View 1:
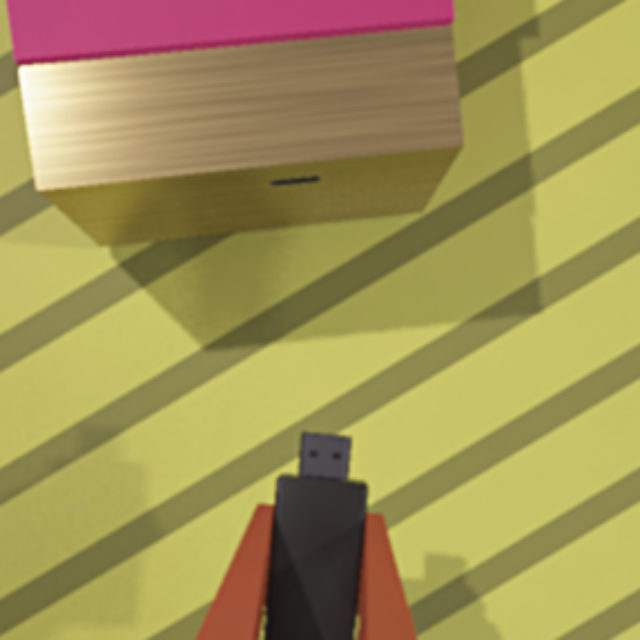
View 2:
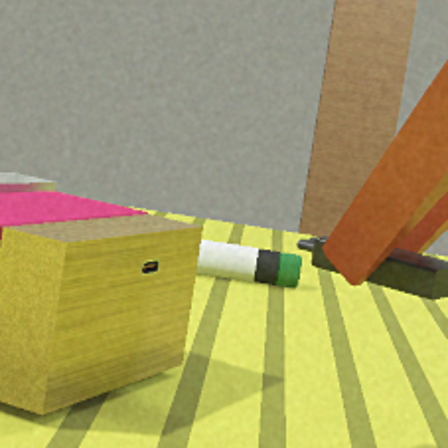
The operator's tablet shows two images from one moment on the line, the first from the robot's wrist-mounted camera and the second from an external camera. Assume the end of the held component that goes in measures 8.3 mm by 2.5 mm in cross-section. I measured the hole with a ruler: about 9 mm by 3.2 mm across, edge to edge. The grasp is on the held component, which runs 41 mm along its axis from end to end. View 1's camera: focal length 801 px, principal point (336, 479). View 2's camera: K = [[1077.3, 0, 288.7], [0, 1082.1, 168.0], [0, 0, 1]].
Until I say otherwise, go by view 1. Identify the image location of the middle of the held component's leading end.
(326, 433)
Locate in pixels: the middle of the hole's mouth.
(295, 180)
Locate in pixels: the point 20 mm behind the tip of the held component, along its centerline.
(315, 557)
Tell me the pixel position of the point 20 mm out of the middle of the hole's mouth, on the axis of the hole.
(309, 296)
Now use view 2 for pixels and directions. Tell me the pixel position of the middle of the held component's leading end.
(305, 243)
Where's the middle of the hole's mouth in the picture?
(150, 267)
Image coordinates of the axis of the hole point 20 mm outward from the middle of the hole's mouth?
(214, 282)
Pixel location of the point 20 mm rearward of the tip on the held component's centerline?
(371, 261)
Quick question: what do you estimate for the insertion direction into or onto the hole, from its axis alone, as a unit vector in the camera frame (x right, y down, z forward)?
[-0.90, -0.17, 0.39]
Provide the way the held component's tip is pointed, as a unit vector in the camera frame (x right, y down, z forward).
[-0.80, -0.18, 0.57]
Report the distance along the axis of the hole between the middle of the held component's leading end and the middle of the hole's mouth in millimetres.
44.0 mm
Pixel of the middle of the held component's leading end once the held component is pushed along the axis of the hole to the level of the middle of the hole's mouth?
(158, 210)
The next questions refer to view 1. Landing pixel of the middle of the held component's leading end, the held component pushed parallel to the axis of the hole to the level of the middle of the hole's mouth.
(293, 150)
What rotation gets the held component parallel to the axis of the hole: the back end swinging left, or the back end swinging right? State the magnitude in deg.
12° right
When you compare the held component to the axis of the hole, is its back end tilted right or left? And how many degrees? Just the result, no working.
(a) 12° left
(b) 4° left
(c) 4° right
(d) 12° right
a
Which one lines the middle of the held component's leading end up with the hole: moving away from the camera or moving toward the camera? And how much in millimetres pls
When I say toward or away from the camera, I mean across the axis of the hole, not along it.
15.6 mm away
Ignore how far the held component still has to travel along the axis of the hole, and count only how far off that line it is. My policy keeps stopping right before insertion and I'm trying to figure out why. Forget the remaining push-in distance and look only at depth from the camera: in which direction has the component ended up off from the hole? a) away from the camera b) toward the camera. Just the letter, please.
b
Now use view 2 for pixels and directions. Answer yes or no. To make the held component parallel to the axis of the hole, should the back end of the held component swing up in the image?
Yes
